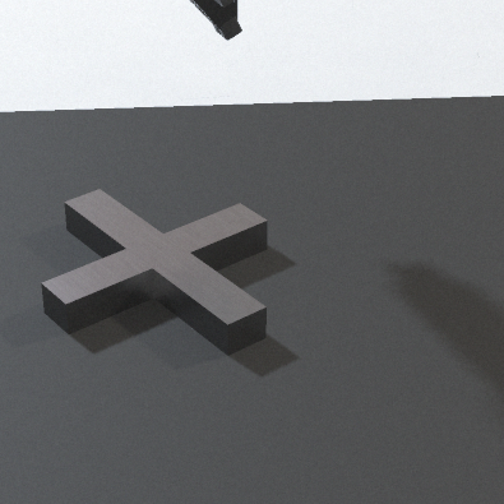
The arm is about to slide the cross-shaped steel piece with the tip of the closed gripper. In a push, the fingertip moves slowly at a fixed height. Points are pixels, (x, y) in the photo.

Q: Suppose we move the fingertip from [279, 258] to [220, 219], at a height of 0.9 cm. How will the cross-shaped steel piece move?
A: It slides, and turns counterclockwise by about 30° (seen from above).
